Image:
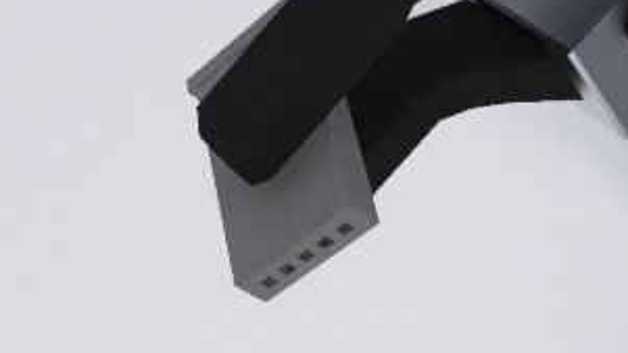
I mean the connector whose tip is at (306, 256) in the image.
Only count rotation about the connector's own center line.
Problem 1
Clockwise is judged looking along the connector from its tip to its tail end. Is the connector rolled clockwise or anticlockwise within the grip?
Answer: anticlockwise

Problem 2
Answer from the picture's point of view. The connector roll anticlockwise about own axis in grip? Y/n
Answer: yes

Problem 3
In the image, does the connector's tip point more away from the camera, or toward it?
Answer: toward

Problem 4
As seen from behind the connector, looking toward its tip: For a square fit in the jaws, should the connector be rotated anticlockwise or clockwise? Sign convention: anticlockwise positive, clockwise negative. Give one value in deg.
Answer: 7.5

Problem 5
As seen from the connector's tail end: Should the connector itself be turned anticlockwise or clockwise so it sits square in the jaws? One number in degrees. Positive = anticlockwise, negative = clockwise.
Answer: 7.5
